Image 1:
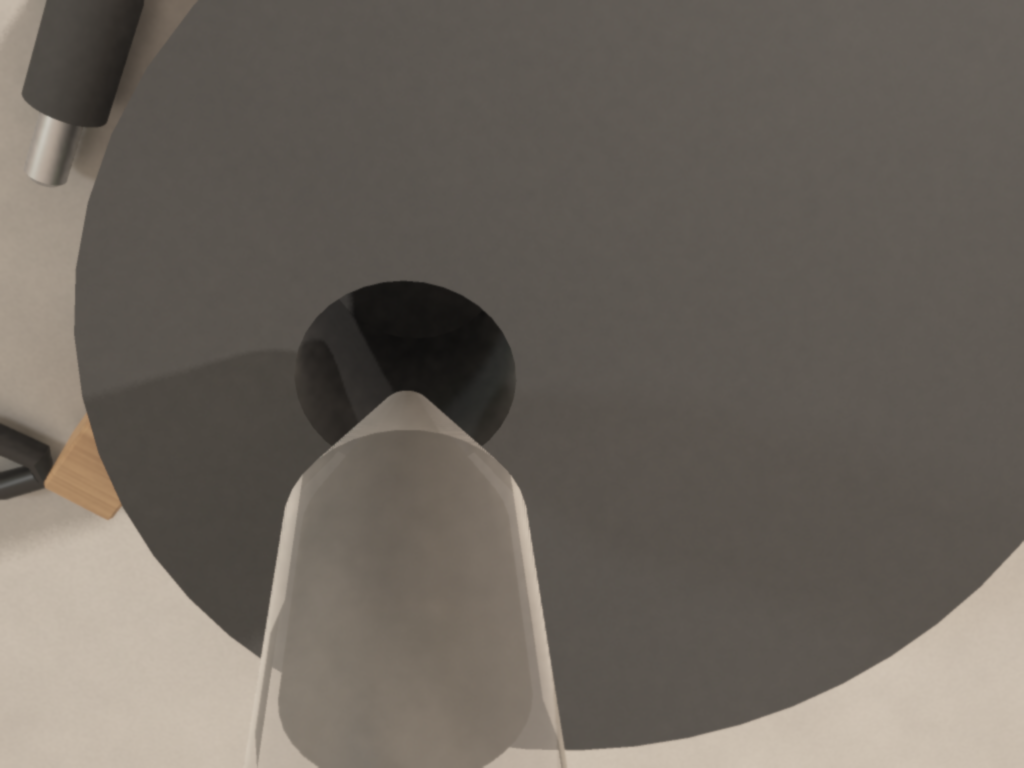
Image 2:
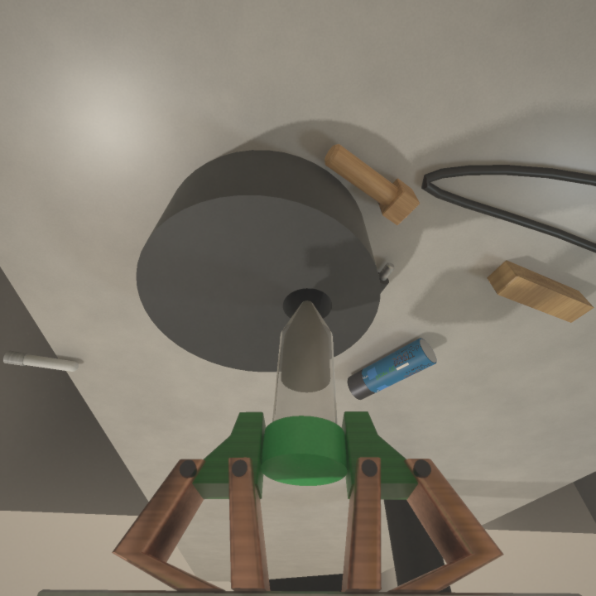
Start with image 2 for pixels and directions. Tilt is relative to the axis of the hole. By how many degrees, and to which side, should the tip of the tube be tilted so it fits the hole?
2° to the left
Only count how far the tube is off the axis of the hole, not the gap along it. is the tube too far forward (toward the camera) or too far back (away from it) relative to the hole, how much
too far forward, 3 mm
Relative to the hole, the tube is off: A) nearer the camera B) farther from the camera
A
